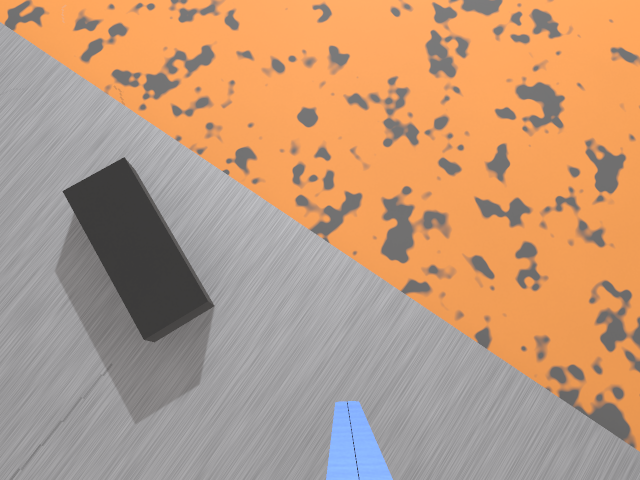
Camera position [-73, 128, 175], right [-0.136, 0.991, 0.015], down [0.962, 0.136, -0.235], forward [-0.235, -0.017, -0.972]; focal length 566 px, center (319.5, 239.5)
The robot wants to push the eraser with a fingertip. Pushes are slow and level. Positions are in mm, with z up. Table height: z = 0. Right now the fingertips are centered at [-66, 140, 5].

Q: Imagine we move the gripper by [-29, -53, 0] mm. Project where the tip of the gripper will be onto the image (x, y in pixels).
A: [183, 283]

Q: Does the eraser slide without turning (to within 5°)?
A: Yes.

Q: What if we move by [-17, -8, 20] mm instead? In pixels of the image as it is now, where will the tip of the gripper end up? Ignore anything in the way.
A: [330, 343]
